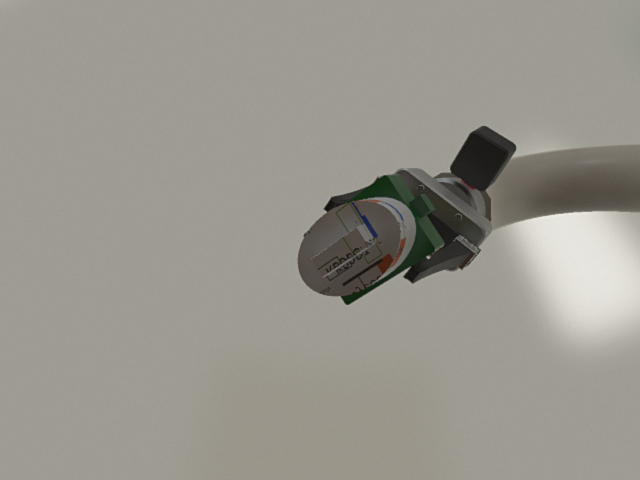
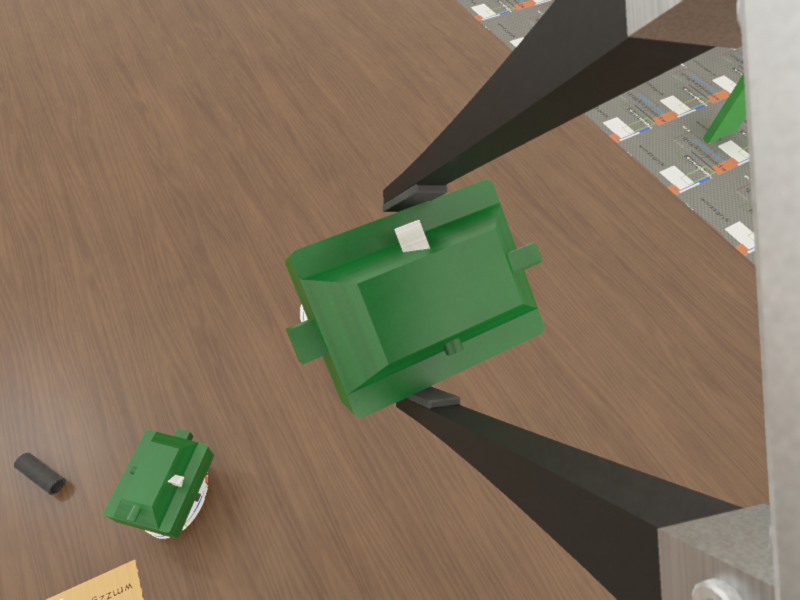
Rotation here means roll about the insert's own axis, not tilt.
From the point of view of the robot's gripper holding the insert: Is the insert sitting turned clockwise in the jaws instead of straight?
no
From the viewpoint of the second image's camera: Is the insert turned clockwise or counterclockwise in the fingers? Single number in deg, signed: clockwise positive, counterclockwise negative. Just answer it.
-18.4
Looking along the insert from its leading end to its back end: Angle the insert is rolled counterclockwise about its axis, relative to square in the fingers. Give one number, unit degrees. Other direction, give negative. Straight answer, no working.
-18.4
